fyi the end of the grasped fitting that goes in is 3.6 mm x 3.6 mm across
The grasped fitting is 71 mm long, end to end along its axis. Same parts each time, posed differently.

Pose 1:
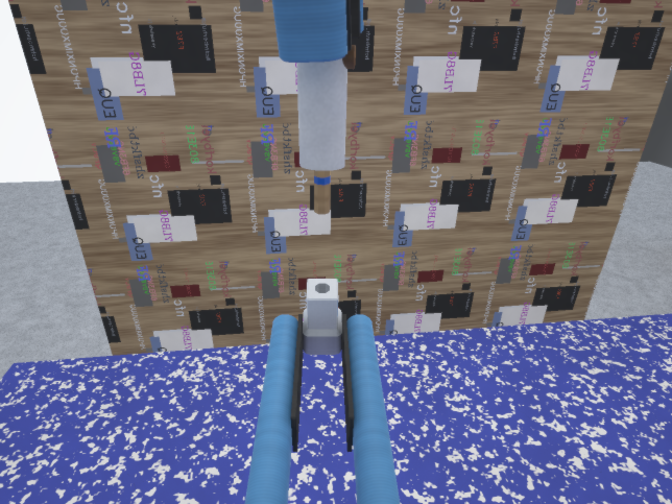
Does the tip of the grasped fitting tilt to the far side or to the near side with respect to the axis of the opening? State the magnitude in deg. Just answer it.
9 deg to the near side
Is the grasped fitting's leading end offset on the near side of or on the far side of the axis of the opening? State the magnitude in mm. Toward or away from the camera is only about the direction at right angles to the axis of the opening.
0 mm
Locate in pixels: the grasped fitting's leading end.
[322, 211]

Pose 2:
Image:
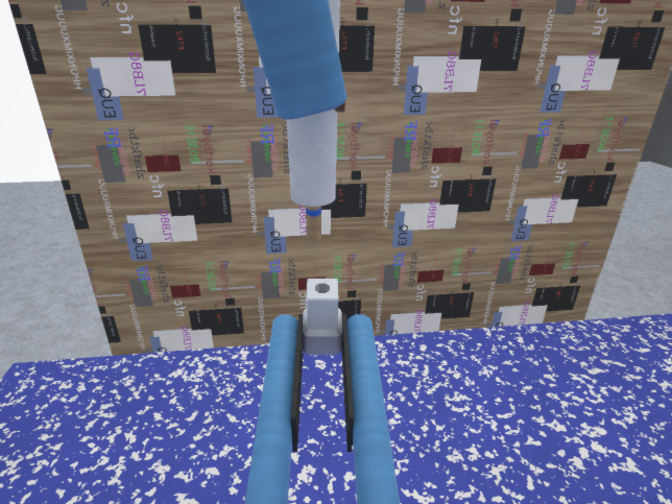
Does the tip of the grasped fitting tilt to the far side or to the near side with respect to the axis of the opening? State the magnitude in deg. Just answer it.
0 deg
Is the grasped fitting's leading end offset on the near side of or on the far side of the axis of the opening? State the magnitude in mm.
1 mm to the near side
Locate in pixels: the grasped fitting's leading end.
[313, 237]

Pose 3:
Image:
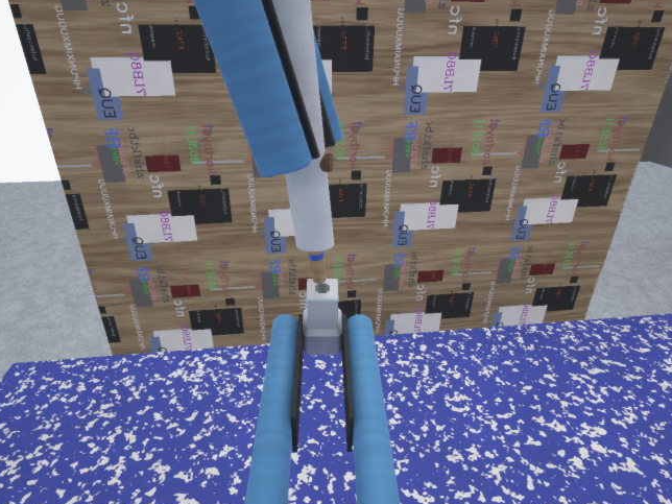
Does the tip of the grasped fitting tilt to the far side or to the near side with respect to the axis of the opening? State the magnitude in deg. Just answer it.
9 deg to the near side
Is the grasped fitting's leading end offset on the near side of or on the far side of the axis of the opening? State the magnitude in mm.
1 mm to the far side
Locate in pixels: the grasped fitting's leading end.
[319, 280]

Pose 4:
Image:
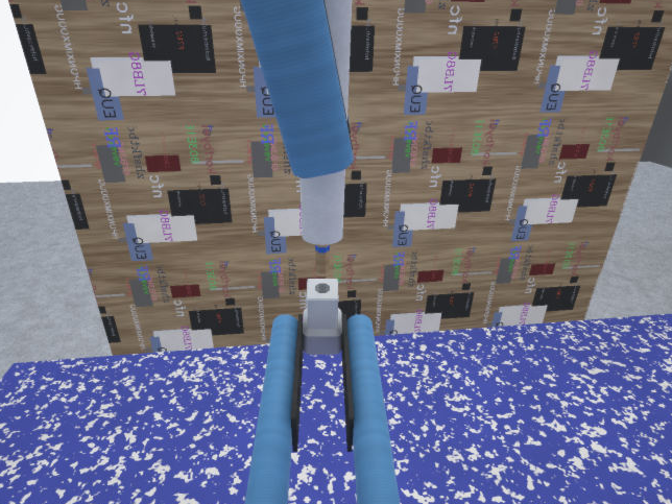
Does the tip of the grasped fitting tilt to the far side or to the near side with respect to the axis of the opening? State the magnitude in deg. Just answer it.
0 deg
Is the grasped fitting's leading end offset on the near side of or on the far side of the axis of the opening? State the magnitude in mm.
0 mm
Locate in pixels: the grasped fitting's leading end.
[322, 269]

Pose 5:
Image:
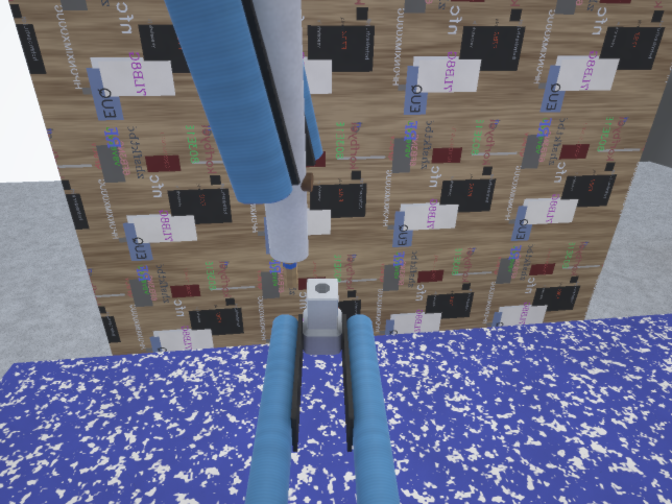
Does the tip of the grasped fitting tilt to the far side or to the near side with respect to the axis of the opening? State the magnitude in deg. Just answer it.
2 deg to the far side
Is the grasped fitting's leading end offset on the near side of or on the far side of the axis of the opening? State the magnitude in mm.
2 mm to the far side
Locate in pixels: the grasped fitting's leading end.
[291, 283]

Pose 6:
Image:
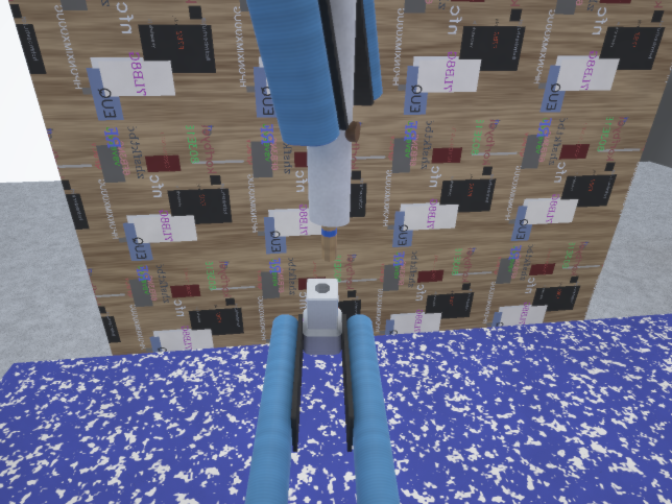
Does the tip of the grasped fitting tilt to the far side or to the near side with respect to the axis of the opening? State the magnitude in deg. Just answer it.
7 deg to the near side
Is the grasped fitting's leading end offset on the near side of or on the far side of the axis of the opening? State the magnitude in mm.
0 mm
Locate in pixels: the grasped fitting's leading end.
[329, 258]
